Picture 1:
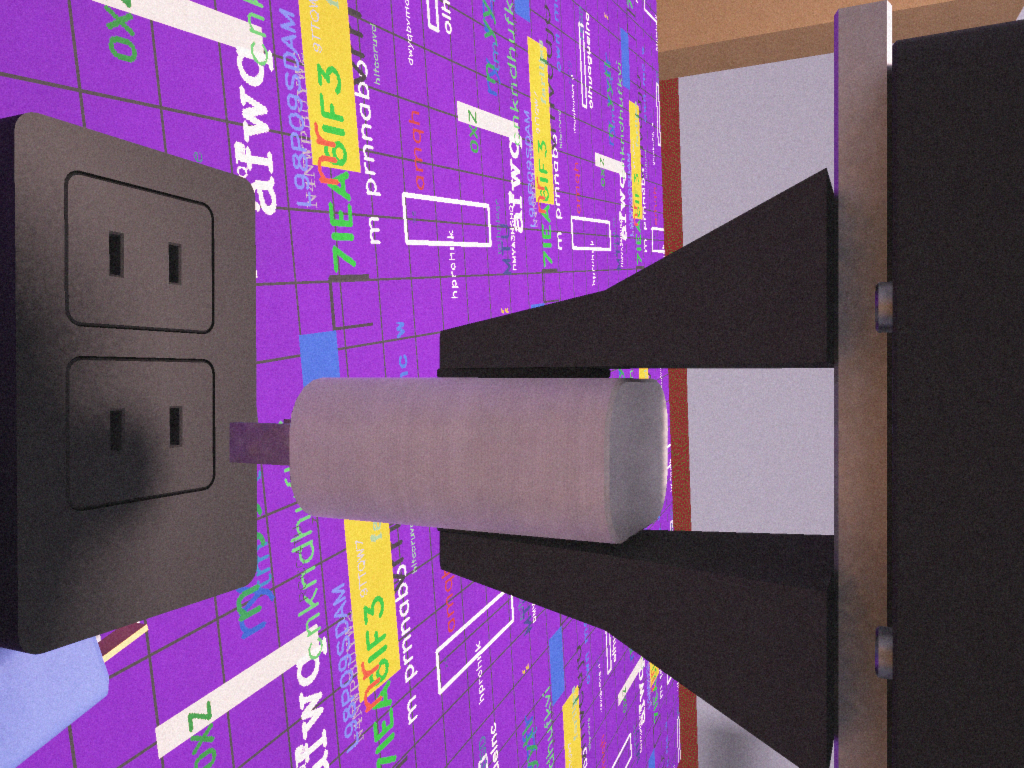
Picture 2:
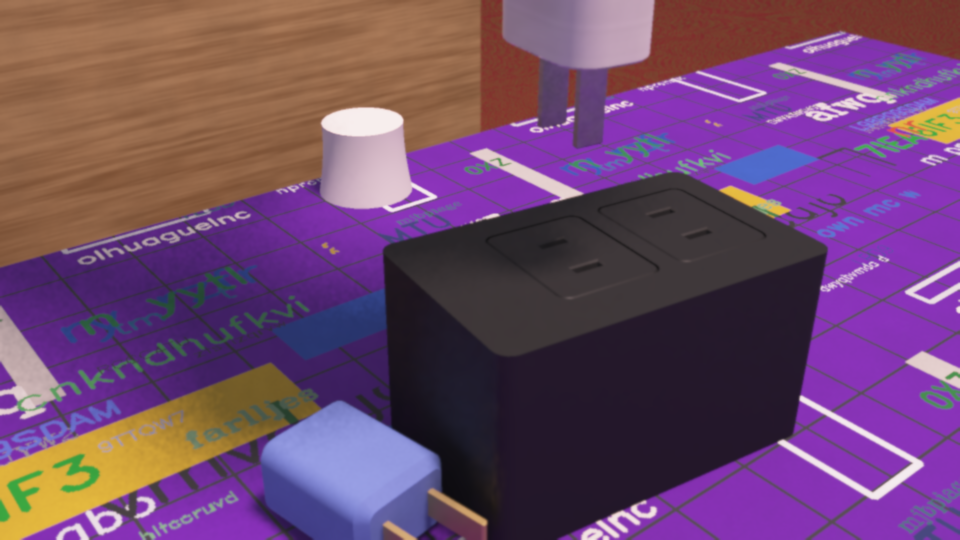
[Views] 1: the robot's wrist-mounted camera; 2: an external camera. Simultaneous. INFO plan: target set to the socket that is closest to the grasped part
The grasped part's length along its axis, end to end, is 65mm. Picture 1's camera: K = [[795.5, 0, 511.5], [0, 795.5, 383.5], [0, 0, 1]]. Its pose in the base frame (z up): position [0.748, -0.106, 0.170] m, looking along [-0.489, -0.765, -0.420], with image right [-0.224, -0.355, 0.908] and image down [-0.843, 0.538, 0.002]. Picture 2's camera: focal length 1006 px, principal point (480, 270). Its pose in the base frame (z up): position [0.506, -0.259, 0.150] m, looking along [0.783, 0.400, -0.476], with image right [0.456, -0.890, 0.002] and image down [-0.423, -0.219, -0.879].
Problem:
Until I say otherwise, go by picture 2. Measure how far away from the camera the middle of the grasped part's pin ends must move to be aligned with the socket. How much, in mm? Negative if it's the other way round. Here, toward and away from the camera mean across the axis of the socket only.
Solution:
-0.2
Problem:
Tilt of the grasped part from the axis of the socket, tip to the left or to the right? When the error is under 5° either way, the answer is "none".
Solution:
none
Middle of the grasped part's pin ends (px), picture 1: (259, 439)
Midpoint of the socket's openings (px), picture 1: (148, 428)
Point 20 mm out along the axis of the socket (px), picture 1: (231, 431)
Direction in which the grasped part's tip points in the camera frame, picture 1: [-0.91, 0.00, 0.41]
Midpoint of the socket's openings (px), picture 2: (570, 254)
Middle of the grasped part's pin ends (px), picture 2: (569, 135)
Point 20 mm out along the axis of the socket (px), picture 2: (574, 167)
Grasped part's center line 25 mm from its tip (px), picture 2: (575, 12)
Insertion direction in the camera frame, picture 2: [0.00, 0.88, 0.48]
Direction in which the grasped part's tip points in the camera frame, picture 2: [-0.01, 0.87, 0.49]
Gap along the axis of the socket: 27.0 mm
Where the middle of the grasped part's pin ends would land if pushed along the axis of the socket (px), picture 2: (563, 253)
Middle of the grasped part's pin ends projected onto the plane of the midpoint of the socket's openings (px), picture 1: (143, 434)
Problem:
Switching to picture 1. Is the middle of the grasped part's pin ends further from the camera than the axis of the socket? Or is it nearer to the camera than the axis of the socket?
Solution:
Nearer
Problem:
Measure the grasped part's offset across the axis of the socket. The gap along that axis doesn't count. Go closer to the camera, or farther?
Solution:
Farther.
